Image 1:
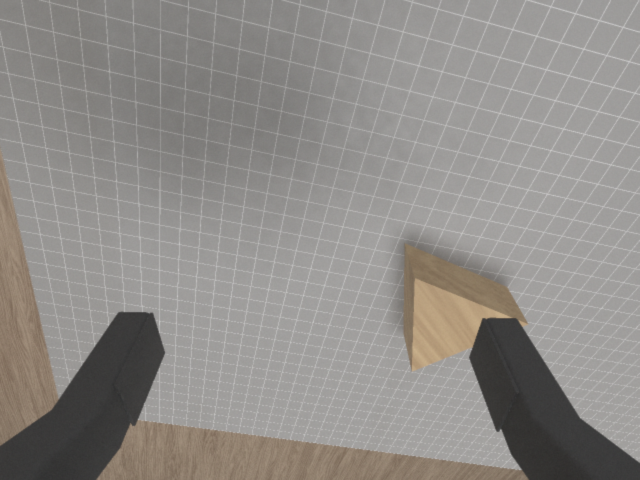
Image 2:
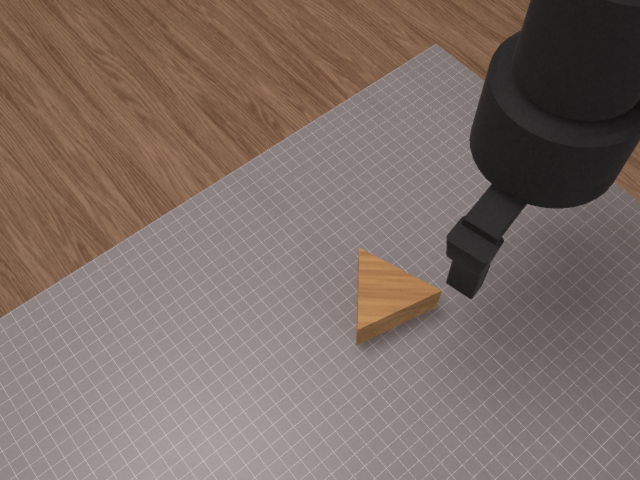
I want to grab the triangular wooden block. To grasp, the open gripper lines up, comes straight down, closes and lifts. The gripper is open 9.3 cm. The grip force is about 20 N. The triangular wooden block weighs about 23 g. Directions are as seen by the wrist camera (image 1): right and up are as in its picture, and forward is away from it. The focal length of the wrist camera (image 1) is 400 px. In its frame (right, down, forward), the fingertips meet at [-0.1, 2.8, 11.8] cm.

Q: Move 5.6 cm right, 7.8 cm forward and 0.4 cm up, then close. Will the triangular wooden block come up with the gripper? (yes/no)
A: yes

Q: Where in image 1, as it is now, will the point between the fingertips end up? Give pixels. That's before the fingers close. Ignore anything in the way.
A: [432, 289]

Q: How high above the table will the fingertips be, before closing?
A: 0.2 cm

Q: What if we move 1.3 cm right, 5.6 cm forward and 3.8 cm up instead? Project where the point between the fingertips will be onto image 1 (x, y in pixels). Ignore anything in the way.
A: [347, 217]

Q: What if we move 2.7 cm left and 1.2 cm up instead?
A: [225, 294]
